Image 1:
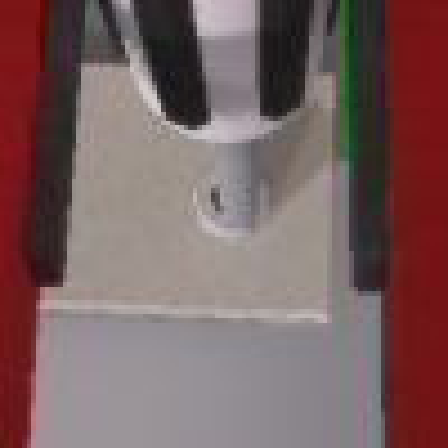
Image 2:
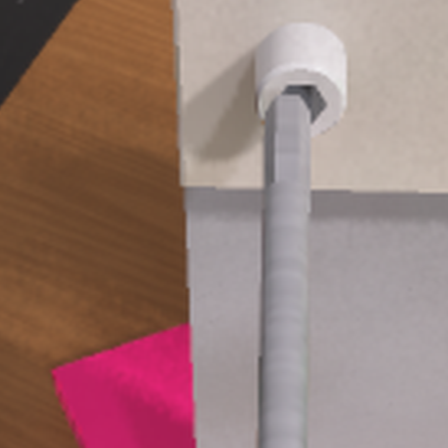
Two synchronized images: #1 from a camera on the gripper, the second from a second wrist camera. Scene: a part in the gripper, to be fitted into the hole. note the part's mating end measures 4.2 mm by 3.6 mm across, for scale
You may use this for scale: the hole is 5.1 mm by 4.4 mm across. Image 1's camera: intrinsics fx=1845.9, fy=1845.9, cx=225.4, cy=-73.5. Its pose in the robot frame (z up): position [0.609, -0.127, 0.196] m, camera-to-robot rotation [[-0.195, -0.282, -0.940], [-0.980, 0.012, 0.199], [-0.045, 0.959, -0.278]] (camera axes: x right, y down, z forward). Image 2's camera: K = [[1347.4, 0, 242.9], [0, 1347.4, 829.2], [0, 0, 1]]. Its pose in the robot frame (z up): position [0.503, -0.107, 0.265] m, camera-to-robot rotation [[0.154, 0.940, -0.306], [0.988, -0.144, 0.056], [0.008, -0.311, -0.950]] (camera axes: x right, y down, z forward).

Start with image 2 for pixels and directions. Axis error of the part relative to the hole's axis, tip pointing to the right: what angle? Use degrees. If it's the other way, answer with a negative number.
0.0
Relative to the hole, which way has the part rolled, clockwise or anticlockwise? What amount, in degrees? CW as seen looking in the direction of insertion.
1.5° anticlockwise
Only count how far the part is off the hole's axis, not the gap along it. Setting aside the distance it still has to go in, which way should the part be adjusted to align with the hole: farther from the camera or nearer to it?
Farther
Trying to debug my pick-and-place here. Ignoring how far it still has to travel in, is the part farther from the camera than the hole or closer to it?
Closer
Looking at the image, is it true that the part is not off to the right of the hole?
Yes
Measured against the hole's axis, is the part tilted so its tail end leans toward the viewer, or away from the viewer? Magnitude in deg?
0.0°
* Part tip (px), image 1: x=240, y=214
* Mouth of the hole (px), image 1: x=230, y=196
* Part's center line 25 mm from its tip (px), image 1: x=237, y=181
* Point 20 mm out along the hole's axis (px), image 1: x=227, y=169
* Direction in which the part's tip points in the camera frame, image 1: [0.02, 0.28, 0.96]
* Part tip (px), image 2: x=287, y=109
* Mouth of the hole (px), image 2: x=300, y=104
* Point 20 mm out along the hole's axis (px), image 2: x=298, y=280
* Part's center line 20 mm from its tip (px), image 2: x=284, y=291
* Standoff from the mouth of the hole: 3.2 mm
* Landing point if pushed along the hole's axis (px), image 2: x=288, y=82
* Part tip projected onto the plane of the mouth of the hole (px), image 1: x=241, y=217
